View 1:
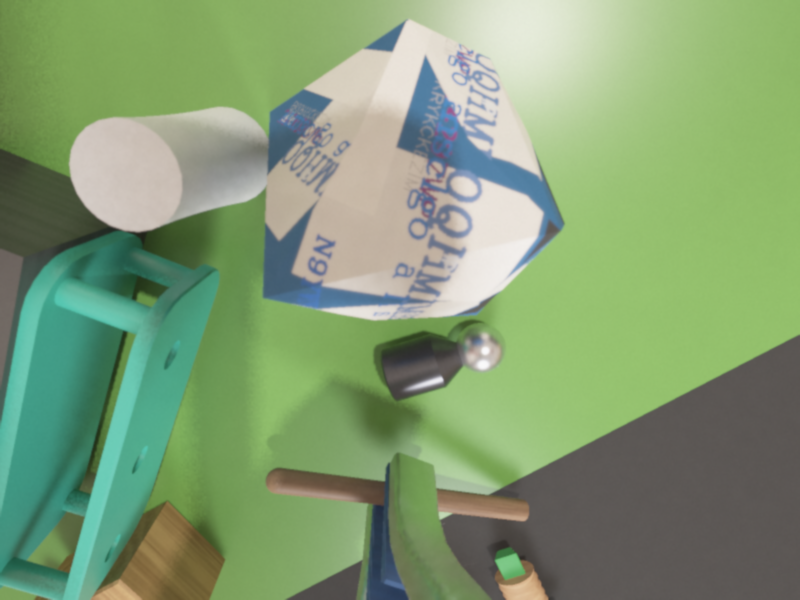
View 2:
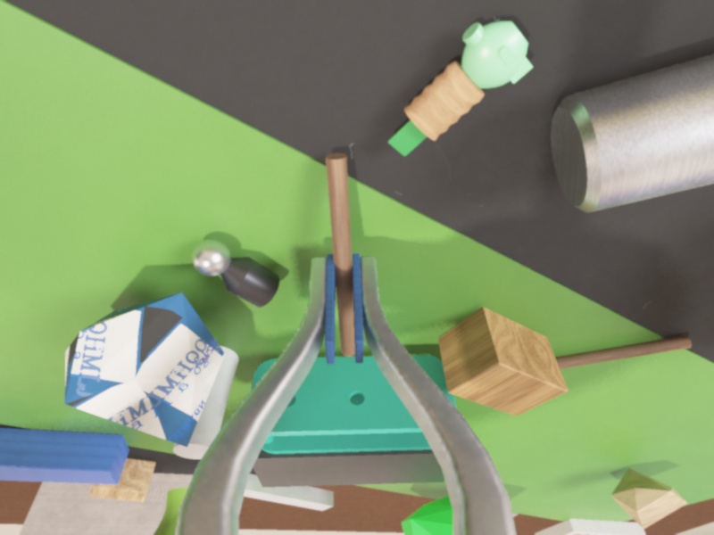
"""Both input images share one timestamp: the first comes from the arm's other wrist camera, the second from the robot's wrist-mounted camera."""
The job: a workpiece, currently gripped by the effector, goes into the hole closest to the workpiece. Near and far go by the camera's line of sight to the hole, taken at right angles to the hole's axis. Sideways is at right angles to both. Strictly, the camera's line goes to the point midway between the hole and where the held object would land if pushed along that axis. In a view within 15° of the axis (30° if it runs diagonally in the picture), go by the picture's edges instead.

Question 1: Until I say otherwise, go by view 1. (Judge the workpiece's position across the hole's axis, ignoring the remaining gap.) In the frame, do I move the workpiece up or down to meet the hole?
down
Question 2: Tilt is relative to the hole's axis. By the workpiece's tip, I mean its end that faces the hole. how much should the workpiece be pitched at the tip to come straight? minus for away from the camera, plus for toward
-9°
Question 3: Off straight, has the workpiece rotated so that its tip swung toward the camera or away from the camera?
Toward the camera
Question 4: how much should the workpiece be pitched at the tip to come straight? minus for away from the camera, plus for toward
-9°
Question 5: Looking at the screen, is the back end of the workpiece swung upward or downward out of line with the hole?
upward
